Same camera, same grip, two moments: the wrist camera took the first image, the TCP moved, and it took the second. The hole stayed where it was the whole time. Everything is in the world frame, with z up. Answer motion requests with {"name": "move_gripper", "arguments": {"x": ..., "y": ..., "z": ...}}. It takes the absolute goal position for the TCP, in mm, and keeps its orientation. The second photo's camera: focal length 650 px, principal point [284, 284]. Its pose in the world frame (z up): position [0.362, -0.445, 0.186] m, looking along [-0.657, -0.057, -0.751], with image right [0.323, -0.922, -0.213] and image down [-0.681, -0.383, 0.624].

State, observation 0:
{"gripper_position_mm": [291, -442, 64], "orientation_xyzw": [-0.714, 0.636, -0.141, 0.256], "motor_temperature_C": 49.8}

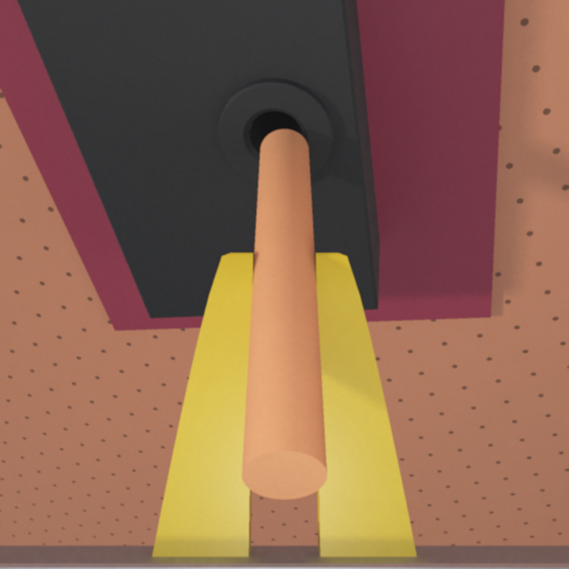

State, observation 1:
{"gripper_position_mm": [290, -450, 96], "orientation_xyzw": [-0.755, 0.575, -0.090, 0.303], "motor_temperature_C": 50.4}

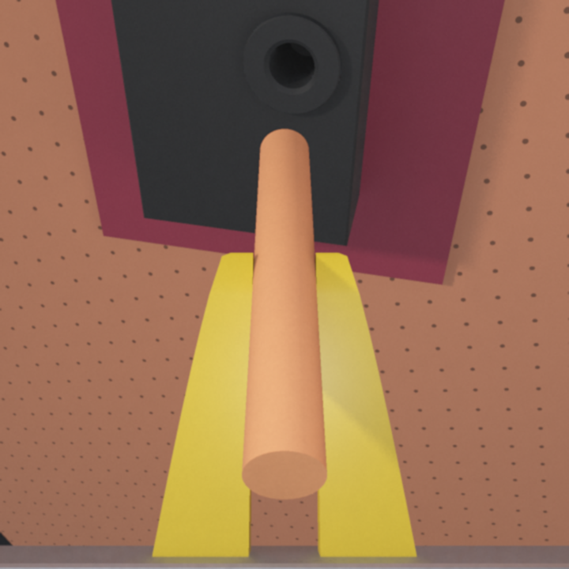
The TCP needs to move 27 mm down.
{"name": "move_gripper", "arguments": {"x": 290, "y": -450, "z": 69}}
